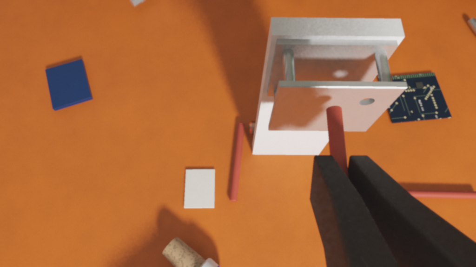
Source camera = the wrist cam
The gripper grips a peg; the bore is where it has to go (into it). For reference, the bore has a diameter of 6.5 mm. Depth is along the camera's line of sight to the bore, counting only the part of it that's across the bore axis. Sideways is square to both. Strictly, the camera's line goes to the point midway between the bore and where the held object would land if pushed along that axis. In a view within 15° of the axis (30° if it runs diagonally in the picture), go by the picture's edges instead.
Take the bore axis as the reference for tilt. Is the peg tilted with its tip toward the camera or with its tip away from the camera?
It's tilted 5° with its tip toward the camera.
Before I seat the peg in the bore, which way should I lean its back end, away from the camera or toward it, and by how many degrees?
Toward the camera, by 5 degrees.
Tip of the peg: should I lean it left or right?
Left.
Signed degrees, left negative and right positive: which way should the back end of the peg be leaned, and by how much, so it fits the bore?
+2°
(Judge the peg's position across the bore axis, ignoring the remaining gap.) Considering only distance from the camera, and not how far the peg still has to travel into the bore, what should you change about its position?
Move it farther from the camera
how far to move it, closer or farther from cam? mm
farther, 12.1 mm
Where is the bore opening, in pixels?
(366, 101)
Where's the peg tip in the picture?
(333, 108)
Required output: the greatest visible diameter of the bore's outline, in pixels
16 px
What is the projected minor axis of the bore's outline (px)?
7 px
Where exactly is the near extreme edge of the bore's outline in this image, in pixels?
(366, 98)
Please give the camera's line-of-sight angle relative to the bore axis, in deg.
63°
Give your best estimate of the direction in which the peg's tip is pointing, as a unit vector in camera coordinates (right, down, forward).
[0.00, -0.96, 0.29]
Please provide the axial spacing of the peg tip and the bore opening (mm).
6.6 mm
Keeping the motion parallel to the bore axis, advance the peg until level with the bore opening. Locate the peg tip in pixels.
(332, 94)
